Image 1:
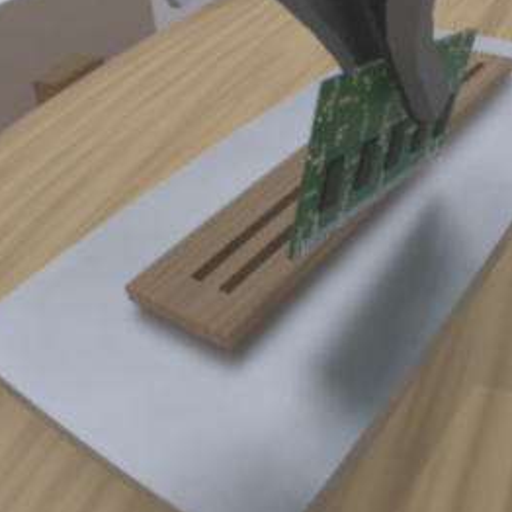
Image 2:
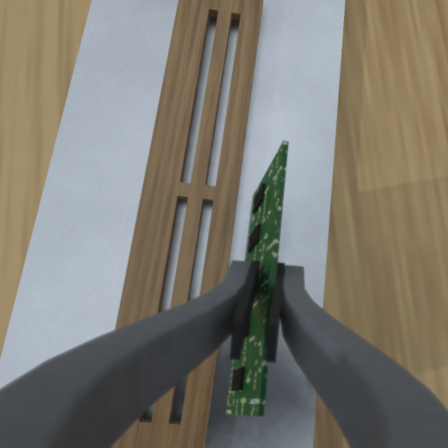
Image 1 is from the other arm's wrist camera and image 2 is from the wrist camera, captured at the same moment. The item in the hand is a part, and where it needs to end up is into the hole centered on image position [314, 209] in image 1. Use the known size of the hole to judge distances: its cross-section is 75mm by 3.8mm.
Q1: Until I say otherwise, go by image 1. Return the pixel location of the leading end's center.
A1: [375, 198]

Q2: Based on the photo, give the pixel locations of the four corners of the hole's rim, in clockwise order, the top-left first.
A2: [216, 289], [378, 146], [389, 149], [229, 294]

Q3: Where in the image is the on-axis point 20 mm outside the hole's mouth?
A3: [307, 143]

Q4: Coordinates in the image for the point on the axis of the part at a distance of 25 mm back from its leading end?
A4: [399, 110]

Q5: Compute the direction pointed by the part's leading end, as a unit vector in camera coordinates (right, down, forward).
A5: [-0.22, 0.80, 0.57]

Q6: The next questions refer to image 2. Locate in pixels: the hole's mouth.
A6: [192, 304]

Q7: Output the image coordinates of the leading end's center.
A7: [242, 294]

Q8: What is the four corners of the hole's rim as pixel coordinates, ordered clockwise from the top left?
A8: [202, 198], [213, 199], [180, 424], [168, 423]

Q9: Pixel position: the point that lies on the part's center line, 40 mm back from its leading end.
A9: [274, 261]

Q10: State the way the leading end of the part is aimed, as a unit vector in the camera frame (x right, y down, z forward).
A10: [-0.34, 0.37, 0.86]

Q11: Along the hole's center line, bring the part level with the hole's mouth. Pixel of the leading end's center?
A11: [243, 296]

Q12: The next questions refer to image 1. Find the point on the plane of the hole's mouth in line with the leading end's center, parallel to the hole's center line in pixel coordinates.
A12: [376, 217]

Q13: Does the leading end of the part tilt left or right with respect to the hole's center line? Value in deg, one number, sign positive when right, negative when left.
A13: -15

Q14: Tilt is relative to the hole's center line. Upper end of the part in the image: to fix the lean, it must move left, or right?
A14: left

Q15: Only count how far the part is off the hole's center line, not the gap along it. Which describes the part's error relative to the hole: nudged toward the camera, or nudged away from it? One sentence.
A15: It's nudged toward the camera.

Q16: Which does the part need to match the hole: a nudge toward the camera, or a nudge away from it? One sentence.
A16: It needs a nudge away from the camera.

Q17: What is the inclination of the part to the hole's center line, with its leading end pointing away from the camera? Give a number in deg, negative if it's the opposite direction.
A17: 0

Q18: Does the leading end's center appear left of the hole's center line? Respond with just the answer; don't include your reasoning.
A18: no

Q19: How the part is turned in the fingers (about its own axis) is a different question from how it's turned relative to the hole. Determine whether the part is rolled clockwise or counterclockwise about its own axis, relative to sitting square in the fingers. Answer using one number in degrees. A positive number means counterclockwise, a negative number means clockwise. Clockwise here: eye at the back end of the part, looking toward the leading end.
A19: 1
